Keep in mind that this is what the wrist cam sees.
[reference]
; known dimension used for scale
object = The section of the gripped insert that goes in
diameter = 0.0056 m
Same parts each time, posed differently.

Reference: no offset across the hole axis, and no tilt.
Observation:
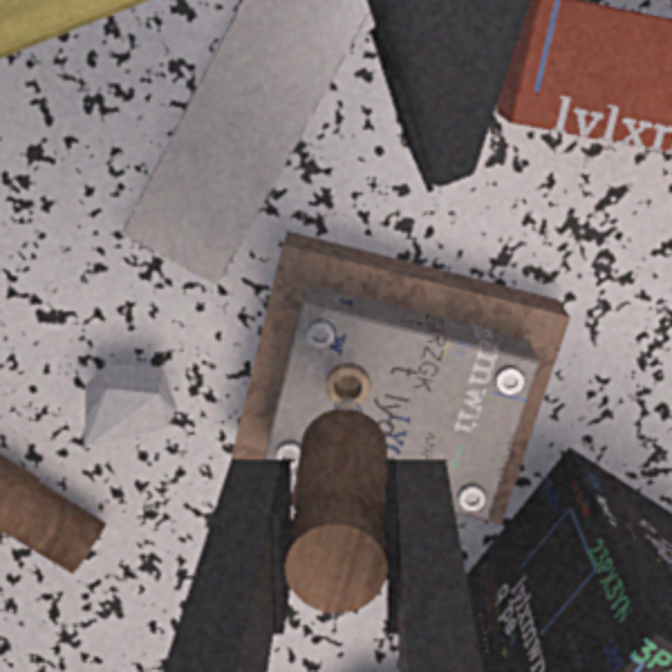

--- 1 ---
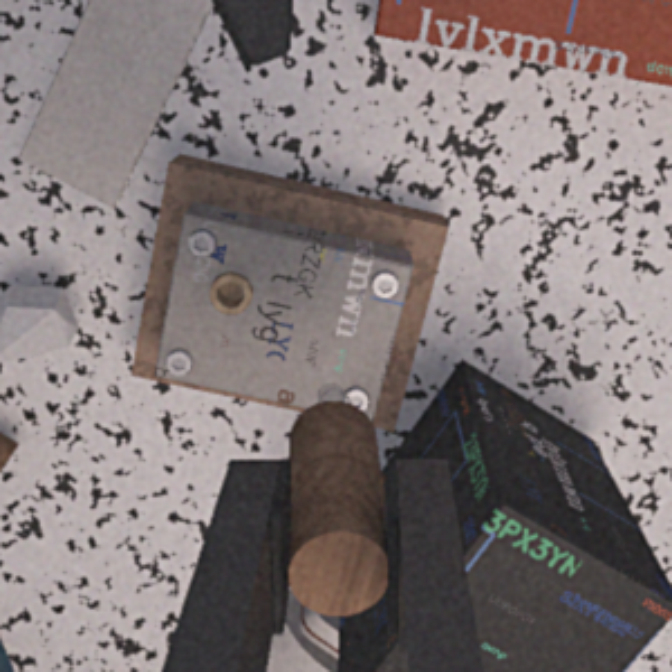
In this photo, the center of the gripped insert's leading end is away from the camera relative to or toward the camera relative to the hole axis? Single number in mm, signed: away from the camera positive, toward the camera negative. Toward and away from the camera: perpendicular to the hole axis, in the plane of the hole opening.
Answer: 7
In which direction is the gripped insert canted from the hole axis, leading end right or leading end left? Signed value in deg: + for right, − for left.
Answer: -3.8
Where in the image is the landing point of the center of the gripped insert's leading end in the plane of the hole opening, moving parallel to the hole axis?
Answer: (334, 349)
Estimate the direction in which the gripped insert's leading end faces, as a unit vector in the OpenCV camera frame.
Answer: [-0.06, -0.34, 0.94]

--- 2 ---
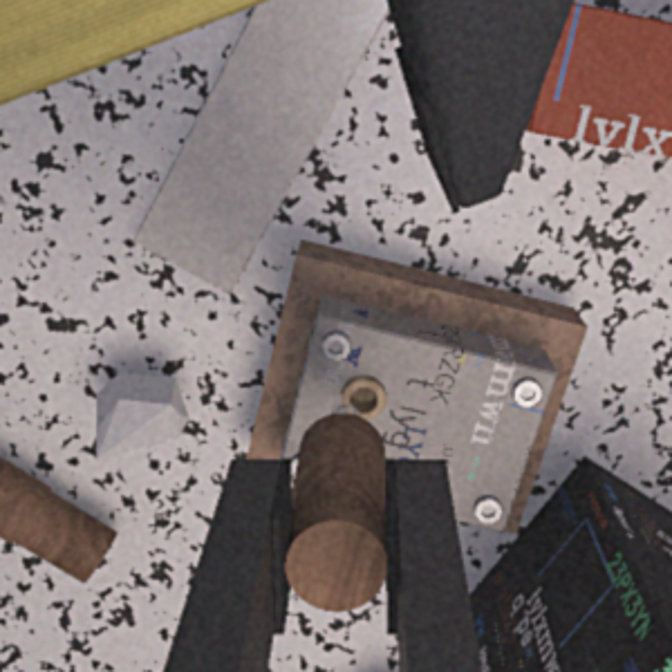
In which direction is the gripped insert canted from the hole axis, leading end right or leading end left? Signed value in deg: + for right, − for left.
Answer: -0.6
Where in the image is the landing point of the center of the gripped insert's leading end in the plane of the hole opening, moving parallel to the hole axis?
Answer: (344, 400)
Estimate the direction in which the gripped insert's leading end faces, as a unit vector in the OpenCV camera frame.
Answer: [-0.01, -0.23, 0.97]

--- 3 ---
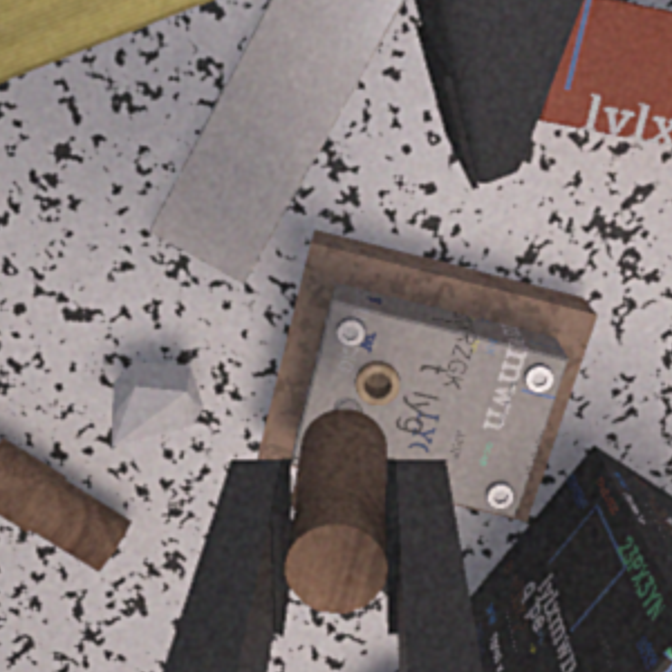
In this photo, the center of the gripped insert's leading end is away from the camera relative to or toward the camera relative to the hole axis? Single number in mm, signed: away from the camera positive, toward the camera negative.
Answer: 0
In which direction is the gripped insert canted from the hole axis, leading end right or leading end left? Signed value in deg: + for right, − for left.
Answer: 0.0
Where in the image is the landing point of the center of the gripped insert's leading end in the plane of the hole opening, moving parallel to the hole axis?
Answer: (348, 387)
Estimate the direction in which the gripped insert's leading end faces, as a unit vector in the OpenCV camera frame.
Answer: [0.00, -0.27, 0.96]

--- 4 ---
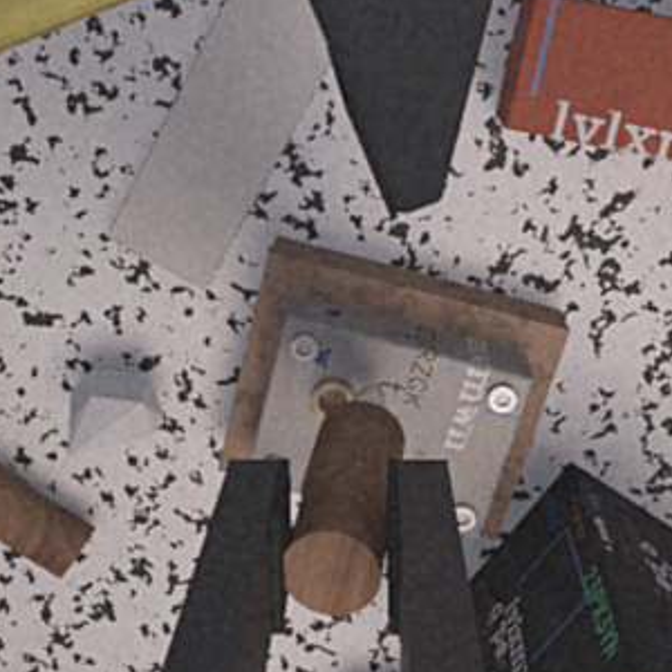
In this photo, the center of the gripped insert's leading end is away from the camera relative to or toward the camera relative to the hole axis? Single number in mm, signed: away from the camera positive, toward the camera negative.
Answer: -5
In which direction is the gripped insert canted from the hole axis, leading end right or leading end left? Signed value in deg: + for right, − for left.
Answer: 3.0
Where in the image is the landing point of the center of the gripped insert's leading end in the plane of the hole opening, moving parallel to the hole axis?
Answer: (372, 389)
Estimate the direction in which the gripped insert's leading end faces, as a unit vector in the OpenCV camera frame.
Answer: [0.10, -0.34, 0.94]

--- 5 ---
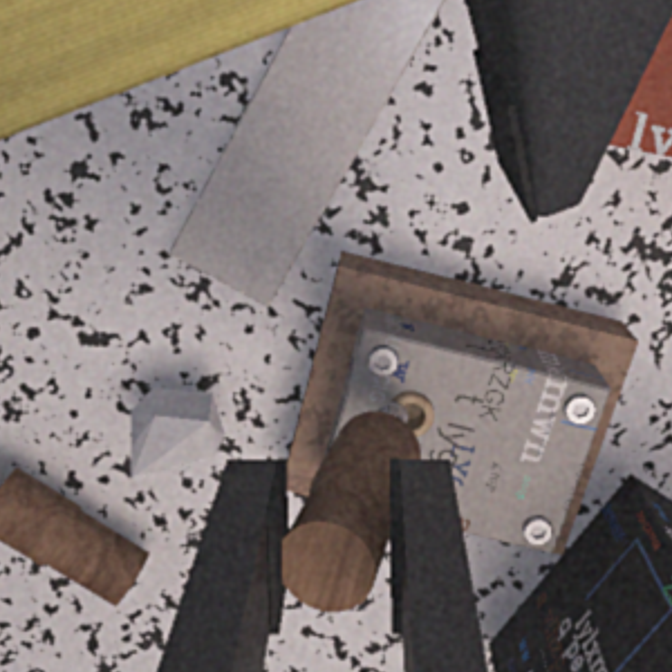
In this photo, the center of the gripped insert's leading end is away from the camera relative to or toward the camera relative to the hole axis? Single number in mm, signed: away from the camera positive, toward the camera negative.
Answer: -2
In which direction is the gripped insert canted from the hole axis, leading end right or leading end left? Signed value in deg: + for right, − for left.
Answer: 11.5
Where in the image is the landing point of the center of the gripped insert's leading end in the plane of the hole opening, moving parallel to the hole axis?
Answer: (395, 409)
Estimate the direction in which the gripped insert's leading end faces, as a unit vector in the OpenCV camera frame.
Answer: [0.20, -0.25, 0.95]

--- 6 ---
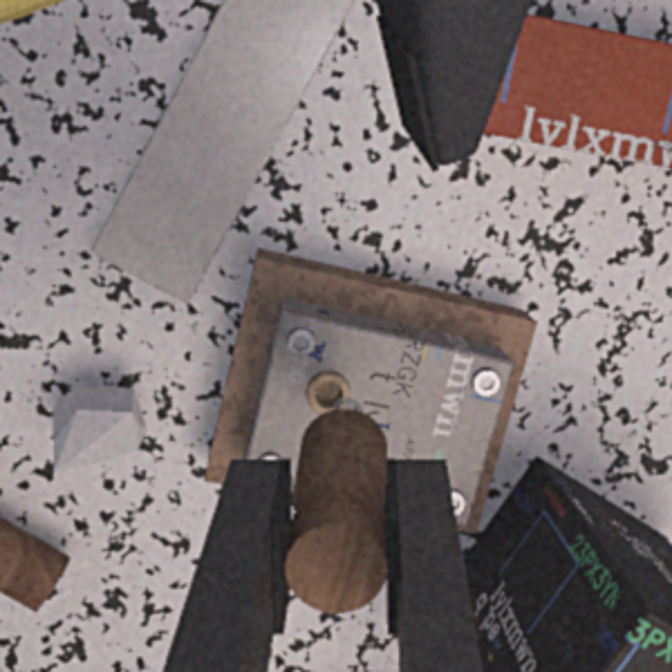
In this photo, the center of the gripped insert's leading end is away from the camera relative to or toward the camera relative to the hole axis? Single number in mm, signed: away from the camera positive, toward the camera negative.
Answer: 0
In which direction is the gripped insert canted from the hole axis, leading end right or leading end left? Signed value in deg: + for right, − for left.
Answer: 6.7
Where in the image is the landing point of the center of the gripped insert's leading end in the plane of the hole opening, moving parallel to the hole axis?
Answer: (342, 390)
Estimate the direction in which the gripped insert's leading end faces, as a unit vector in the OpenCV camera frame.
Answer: [0.00, -0.27, 0.96]

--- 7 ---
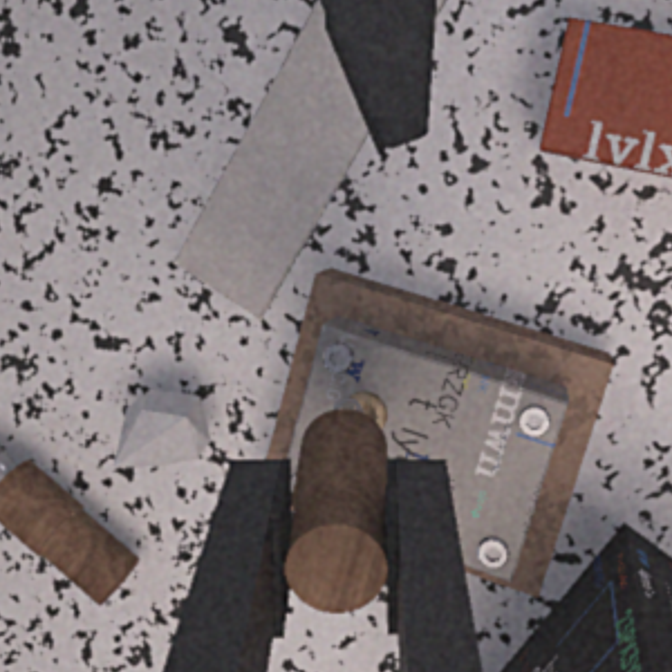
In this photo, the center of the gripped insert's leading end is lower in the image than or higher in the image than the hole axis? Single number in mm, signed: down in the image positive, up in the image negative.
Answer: -2
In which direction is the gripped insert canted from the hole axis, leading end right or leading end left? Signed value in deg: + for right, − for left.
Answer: -11.6
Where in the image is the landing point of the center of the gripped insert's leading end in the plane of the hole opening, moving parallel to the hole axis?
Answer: (350, 404)
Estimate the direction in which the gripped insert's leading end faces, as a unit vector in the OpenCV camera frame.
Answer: [0.00, -0.27, 0.96]
